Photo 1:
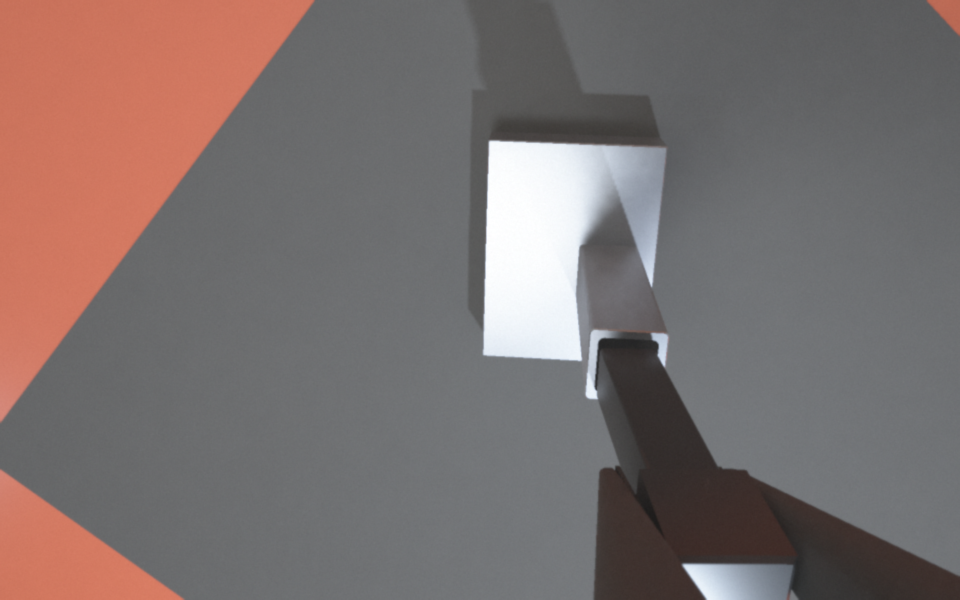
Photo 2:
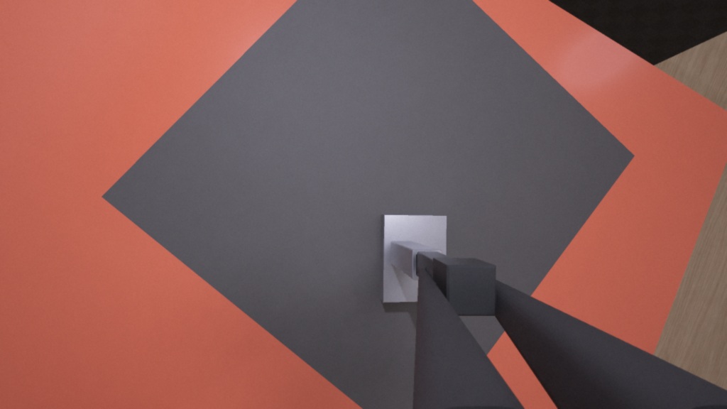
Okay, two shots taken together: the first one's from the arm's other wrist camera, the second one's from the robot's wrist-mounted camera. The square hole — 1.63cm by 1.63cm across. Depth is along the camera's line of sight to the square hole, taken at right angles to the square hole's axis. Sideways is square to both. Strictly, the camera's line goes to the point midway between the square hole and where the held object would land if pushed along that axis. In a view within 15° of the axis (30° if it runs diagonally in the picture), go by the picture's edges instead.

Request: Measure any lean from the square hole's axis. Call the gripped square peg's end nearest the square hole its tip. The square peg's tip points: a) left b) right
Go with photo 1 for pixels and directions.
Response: a
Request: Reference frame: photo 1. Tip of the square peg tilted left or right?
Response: Left
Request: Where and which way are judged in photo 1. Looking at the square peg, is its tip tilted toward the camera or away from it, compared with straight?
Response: toward
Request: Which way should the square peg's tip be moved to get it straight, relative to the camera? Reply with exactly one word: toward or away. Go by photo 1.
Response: away
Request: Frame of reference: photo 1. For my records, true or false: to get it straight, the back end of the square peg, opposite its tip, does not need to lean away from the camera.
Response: True
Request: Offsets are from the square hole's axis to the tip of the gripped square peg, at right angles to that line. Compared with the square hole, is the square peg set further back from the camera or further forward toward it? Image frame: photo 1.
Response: Further back
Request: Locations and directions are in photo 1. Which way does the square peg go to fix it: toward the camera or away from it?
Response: Toward the camera, 2 mm.
